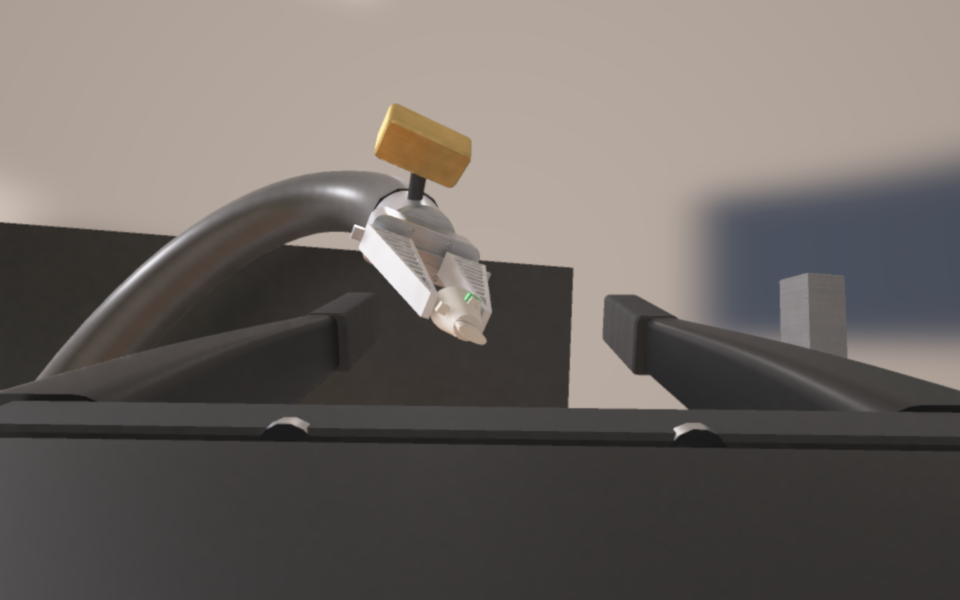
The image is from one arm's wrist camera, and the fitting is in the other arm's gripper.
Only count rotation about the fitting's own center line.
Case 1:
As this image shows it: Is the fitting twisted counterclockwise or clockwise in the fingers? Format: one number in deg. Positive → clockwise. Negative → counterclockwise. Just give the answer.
14
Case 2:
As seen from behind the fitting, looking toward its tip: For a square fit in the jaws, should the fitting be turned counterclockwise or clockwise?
Clockwise
